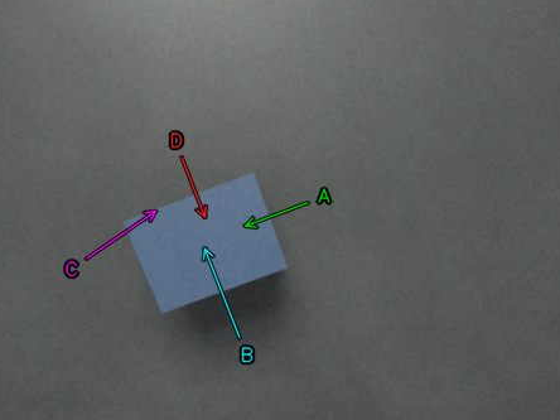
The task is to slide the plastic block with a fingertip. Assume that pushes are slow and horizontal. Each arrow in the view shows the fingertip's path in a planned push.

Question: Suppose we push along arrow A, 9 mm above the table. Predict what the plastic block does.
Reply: It slides along with almost no turn.
